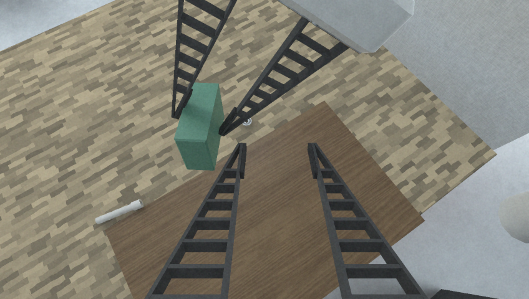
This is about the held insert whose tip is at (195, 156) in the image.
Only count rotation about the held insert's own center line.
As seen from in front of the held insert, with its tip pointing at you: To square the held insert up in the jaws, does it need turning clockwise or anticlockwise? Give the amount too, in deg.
clockwise, 32°
